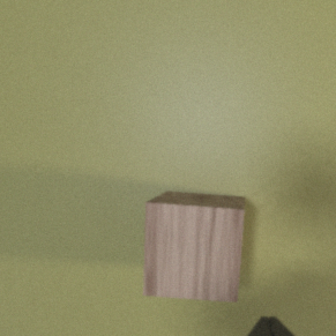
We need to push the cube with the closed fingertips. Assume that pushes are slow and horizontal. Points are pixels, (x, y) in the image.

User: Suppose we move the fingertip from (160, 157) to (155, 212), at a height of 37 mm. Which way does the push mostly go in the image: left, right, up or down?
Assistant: down

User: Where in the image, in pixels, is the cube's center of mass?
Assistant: (199, 241)

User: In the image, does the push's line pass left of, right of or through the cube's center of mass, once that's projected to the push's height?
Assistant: Left of it

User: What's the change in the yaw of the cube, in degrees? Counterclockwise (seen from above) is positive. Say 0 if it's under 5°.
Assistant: 19
